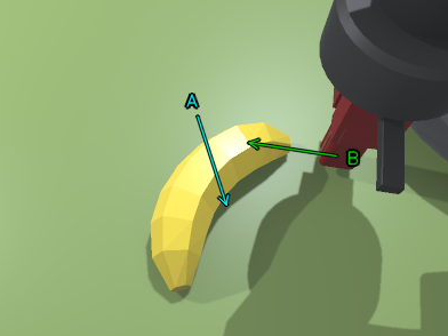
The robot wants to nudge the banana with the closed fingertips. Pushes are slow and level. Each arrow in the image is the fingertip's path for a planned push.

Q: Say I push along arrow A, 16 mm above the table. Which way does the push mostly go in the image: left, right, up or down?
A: down

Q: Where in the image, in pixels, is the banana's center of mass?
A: (209, 186)

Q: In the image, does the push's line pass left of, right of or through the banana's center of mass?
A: Right of it

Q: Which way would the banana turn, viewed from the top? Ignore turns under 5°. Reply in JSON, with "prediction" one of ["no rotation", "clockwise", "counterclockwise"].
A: {"prediction": "clockwise"}
